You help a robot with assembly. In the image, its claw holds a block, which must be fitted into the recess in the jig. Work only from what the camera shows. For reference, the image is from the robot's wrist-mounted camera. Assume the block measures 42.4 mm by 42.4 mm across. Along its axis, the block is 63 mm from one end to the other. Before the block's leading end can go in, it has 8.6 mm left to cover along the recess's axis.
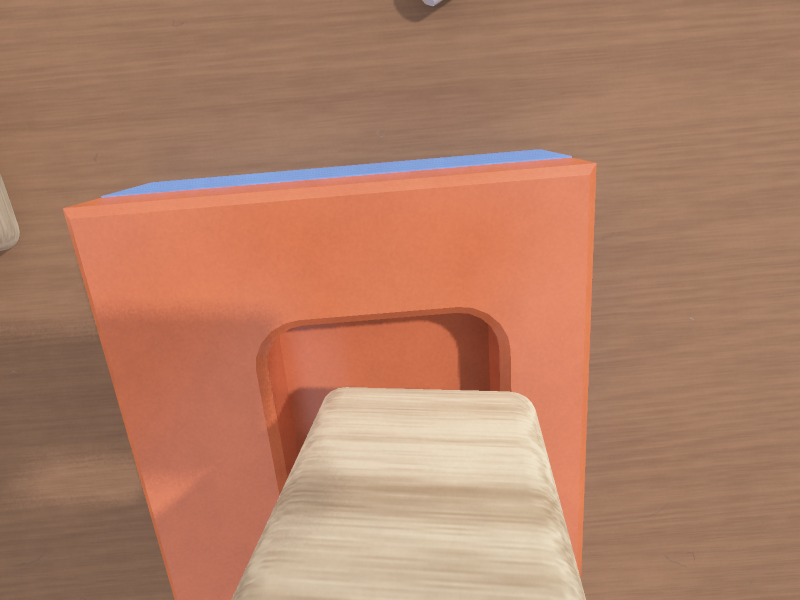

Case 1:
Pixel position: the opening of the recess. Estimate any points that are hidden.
(389, 427)
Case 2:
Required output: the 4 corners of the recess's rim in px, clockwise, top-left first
(258, 332), (500, 312), (504, 510), (294, 527)
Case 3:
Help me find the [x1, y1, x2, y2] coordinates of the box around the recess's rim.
[258, 312, 504, 527]
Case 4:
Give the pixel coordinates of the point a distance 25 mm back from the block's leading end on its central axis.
(419, 578)
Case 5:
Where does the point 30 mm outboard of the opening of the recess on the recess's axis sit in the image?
(390, 527)
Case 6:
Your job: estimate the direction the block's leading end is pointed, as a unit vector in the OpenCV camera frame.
[0.10, -0.33, 0.94]
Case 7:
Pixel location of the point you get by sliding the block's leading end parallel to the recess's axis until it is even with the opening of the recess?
(424, 454)
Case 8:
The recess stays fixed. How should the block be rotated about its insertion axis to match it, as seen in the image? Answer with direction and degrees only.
counterclockwise 3 degrees
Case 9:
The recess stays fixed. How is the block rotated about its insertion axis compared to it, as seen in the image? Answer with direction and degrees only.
clockwise 3 degrees
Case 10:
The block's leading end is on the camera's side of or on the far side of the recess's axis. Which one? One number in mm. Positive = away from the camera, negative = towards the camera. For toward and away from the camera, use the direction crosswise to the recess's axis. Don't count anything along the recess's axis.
7.5
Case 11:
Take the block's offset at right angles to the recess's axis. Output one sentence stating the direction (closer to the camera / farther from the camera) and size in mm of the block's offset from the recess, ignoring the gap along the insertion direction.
The block is 7.5 mm farther from the camera.
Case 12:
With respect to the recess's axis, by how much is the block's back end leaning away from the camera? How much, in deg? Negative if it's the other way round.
0
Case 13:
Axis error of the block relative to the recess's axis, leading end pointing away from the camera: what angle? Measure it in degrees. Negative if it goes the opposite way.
0
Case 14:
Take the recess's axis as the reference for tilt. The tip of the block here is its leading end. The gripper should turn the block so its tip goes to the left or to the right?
So the tip goes to the left.
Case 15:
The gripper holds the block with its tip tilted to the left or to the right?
The tip is tilted to the right.
